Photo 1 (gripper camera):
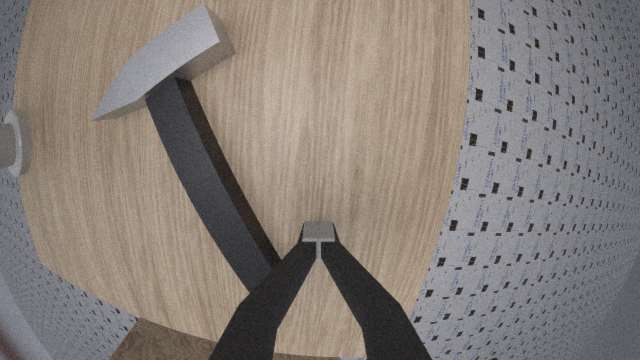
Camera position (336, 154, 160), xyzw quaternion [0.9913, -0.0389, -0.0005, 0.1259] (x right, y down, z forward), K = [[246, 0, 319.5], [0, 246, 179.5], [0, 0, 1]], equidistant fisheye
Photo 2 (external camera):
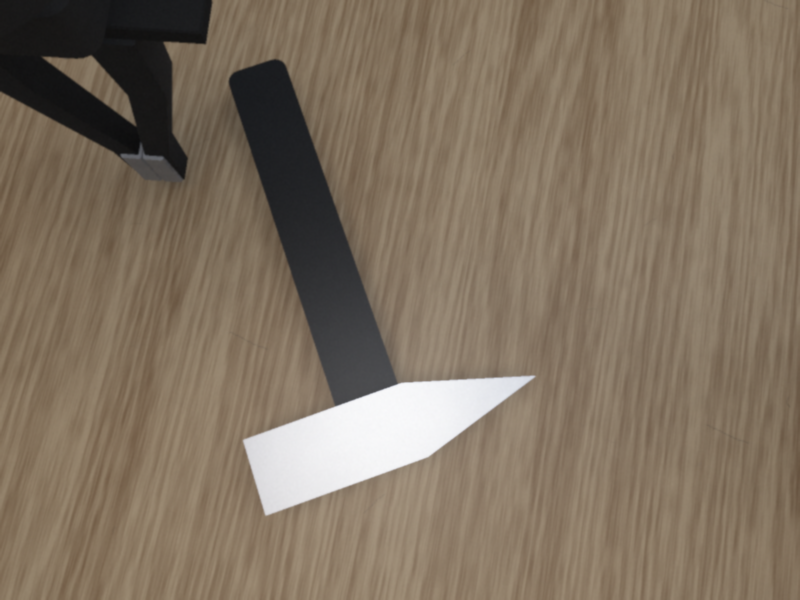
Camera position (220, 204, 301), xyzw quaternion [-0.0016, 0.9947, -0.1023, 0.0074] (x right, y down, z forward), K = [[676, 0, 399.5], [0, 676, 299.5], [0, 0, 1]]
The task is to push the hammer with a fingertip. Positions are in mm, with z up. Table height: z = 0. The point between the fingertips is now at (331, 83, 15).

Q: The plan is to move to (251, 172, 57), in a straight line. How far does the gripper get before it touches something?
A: All the way

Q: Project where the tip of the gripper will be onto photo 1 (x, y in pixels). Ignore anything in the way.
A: (143, 105)

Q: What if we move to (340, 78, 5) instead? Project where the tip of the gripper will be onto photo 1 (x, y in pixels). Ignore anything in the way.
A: (331, 229)
